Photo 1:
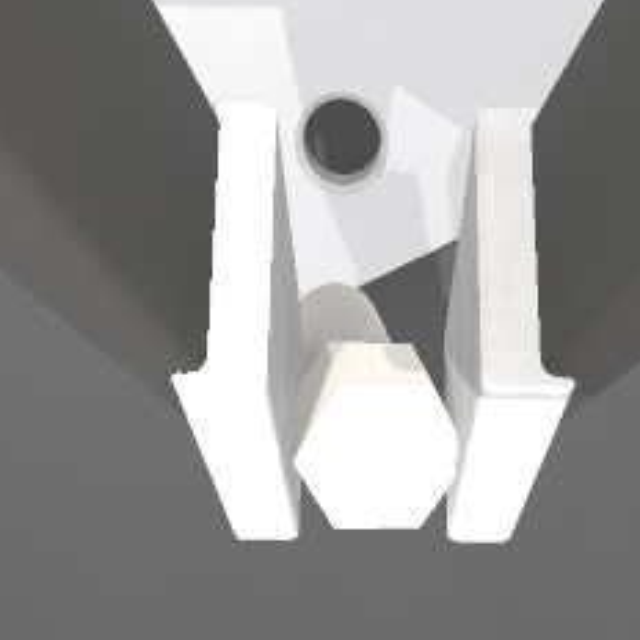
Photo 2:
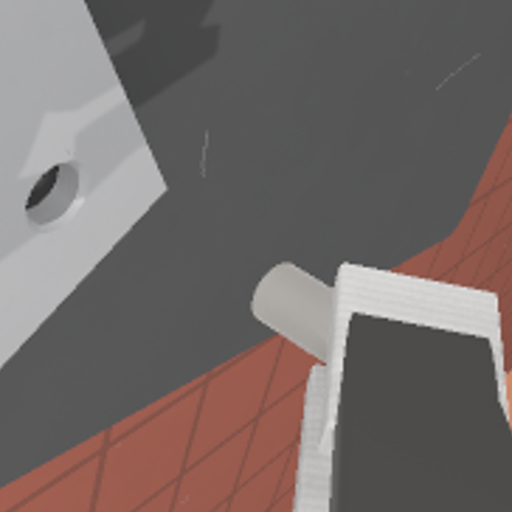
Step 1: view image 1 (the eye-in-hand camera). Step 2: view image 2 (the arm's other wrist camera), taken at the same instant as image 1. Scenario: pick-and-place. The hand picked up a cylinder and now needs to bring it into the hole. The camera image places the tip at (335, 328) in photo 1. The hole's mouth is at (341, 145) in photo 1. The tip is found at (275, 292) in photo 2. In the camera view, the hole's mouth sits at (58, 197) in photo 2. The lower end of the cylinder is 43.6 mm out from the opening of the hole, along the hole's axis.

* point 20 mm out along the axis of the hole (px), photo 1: (337, 188)
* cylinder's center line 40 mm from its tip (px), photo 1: (381, 457)
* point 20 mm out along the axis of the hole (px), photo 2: (139, 251)
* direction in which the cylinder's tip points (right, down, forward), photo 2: [-0.78, -0.48, 0.41]
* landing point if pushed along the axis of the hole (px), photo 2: (98, 176)
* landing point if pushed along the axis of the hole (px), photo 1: (343, 210)

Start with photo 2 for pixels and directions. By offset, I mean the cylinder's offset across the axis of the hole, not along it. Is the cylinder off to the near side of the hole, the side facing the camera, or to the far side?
far

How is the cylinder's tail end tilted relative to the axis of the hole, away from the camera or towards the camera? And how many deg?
towards, 11 deg

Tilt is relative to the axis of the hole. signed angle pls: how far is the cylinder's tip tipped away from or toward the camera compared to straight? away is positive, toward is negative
+11°

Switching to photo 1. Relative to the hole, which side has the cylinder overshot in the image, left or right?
Right

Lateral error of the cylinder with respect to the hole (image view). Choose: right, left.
Right
